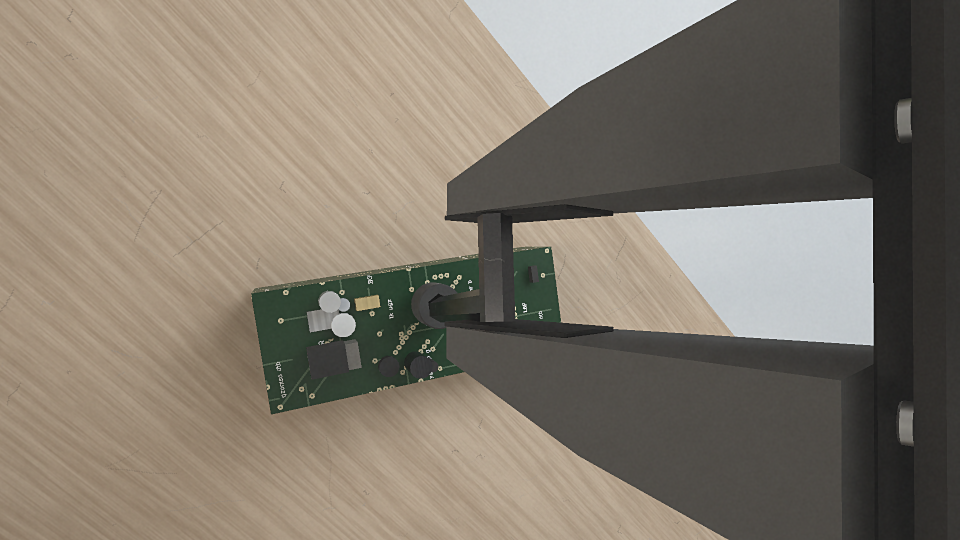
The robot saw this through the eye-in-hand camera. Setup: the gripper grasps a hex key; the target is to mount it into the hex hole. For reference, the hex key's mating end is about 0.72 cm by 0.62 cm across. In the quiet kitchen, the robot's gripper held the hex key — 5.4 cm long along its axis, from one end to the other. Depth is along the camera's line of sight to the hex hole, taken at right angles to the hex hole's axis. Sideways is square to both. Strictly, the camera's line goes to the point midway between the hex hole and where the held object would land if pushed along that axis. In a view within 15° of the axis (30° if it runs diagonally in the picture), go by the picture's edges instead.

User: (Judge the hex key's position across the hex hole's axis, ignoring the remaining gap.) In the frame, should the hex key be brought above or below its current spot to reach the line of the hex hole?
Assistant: Above
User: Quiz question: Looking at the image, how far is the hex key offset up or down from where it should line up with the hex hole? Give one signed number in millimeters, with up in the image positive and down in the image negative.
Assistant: -0.8 mm
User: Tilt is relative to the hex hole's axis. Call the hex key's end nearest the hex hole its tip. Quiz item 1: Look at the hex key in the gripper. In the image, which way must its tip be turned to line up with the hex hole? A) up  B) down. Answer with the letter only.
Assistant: A
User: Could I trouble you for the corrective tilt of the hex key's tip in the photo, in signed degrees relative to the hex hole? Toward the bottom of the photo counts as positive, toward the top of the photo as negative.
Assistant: -6°
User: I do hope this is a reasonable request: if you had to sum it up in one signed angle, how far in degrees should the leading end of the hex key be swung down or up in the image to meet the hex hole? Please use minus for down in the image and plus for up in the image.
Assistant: +6°
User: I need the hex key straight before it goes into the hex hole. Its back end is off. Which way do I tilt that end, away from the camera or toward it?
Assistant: Away from the camera.
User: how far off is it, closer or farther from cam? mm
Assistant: closer, 1.5 mm
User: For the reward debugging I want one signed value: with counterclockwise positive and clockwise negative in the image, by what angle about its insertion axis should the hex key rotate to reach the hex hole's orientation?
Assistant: 9°
